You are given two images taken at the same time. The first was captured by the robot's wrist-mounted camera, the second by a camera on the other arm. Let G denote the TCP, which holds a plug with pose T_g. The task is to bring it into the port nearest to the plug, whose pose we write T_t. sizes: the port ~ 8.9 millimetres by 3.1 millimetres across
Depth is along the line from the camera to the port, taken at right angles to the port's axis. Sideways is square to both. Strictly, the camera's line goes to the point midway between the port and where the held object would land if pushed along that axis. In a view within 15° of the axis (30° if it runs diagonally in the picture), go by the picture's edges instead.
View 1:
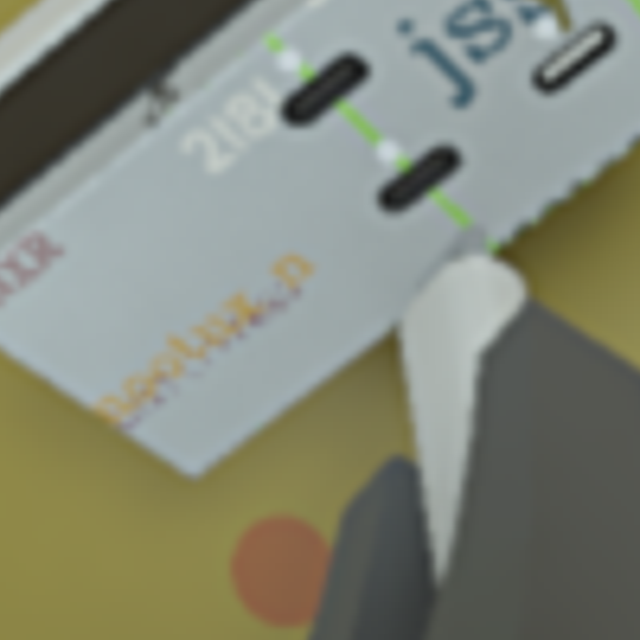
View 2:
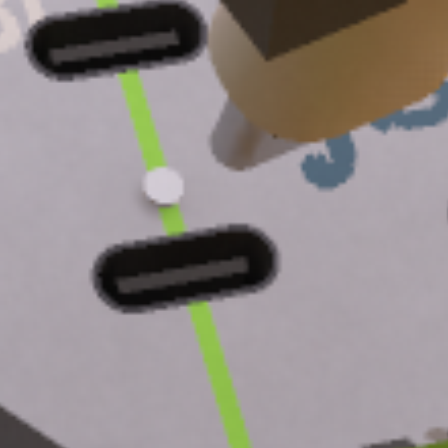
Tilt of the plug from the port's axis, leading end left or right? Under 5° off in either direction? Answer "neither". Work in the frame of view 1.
neither
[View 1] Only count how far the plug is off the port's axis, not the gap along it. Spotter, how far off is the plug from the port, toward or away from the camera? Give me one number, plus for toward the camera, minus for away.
+1 mm
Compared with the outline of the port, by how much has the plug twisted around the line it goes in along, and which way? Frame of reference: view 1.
Anticlockwise, 14°.
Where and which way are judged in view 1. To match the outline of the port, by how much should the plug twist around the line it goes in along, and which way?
Clockwise, 14°.
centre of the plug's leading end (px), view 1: (451, 259)
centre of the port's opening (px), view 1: (419, 179)
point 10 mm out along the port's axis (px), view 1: (430, 238)
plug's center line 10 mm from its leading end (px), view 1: (466, 329)
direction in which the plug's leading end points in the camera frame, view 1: [-0.23, -0.56, 0.79]
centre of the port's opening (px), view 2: (186, 268)
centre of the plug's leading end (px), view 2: (290, 124)
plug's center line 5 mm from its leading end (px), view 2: (318, 71)
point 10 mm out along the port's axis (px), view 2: (231, 178)
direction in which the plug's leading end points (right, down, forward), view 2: [-0.20, 0.41, 0.89]
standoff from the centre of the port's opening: 15 mm
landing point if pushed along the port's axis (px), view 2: (218, 262)
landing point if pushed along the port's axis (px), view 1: (432, 168)
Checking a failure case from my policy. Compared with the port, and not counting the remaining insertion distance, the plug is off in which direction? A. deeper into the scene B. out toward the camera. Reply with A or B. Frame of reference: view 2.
A
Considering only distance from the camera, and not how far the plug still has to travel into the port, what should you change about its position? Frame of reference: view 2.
Move it closer to the camera
